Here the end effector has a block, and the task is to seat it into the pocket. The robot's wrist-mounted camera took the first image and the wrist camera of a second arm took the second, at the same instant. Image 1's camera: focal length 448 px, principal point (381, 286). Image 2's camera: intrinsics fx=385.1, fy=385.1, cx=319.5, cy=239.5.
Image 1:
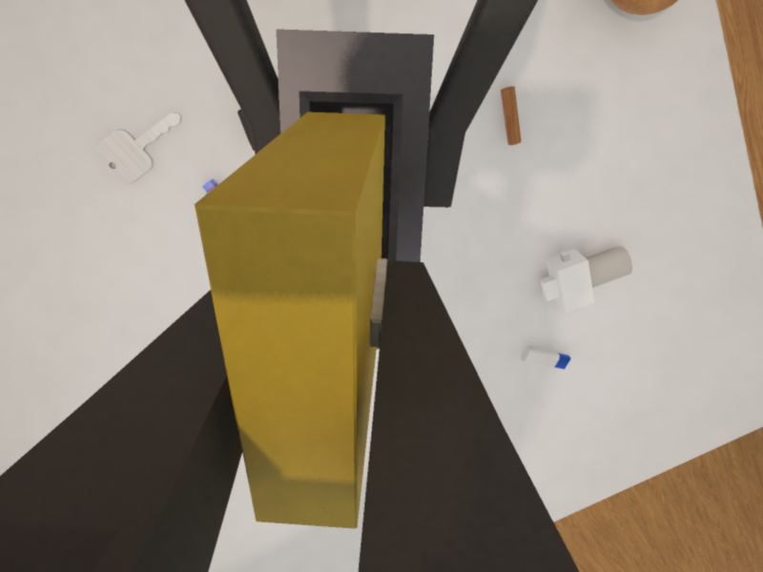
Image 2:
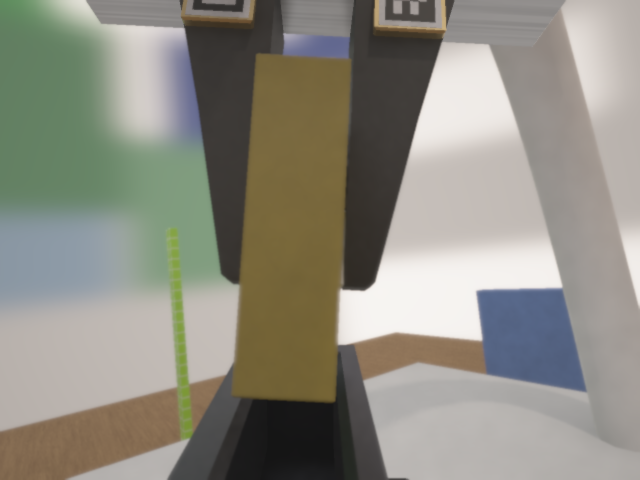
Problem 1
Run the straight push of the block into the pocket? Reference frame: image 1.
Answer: Not yet. Swing the block's rear end 3° to the right and 10° toward the top of the picture, pivoting on its leading end. Then guide it straight in.
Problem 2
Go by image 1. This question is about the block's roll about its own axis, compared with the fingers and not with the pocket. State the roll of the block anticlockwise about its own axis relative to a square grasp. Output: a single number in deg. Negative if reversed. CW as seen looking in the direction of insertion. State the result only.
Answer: 0
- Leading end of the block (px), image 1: (347, 230)
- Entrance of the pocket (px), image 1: (350, 221)
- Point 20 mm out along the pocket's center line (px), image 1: (344, 241)
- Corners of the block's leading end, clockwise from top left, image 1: (307, 111), (385, 114), (379, 322), (319, 319)
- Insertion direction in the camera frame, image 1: [0.00, -0.34, 0.94]
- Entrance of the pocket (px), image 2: (293, 400)
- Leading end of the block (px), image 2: (293, 363)
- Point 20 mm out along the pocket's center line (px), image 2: (293, 310)
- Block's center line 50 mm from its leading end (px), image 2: (306, 140)
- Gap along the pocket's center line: 8.3 mm
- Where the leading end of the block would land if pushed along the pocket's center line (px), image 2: (293, 400)
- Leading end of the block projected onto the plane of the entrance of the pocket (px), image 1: (350, 222)
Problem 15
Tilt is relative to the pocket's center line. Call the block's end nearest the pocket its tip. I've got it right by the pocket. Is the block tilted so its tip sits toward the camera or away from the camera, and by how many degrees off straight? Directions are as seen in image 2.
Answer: Tip toward the camera, 10°
